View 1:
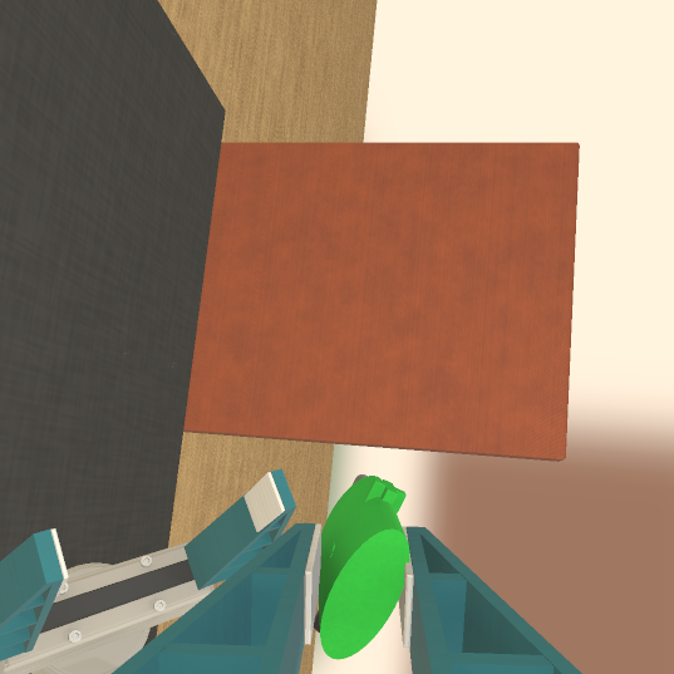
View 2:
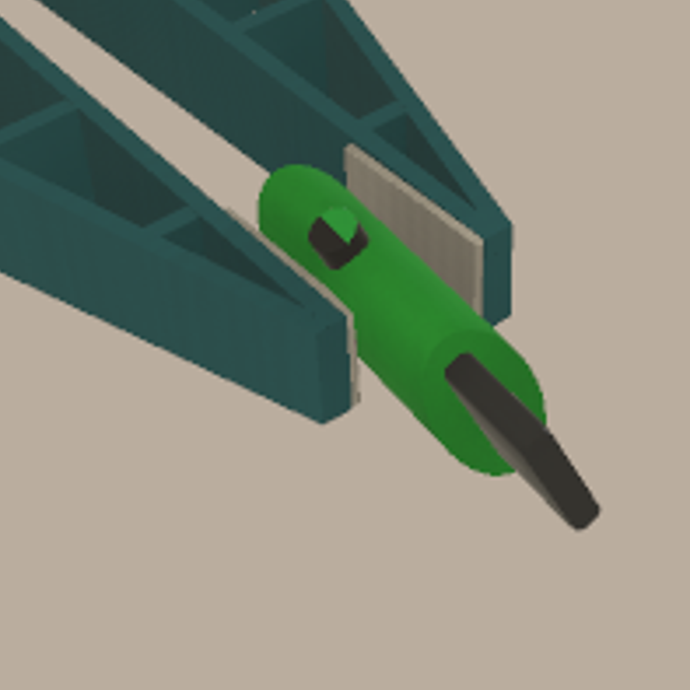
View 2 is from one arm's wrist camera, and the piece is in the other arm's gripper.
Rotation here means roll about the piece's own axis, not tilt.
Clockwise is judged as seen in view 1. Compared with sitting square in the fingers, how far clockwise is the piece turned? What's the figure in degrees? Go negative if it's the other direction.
+25
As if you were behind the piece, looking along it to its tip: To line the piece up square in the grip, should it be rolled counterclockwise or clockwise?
Counterclockwise
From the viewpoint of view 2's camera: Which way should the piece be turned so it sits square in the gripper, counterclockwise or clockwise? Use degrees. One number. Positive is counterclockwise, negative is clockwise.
-25
